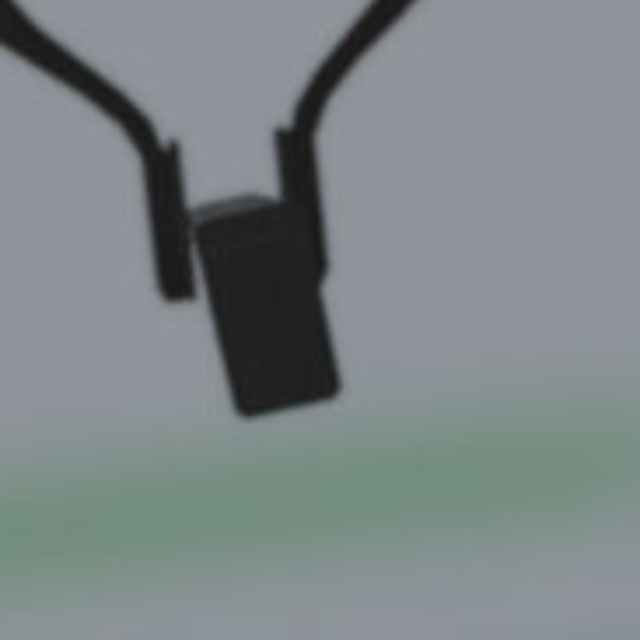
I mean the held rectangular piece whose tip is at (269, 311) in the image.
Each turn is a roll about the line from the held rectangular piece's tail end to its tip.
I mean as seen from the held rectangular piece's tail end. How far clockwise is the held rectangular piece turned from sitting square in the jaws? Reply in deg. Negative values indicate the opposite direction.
6
